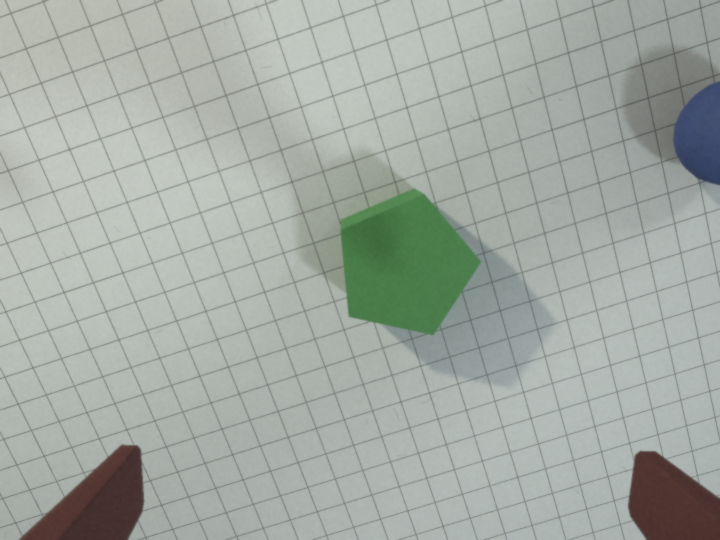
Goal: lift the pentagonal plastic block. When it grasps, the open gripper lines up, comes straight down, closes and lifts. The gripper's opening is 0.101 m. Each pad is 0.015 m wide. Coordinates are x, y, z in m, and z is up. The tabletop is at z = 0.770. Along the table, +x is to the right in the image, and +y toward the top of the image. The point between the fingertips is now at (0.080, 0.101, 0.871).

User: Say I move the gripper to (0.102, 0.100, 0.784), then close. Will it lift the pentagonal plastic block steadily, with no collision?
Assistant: No.

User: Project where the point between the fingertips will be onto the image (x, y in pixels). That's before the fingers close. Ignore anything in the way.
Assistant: (435, 342)
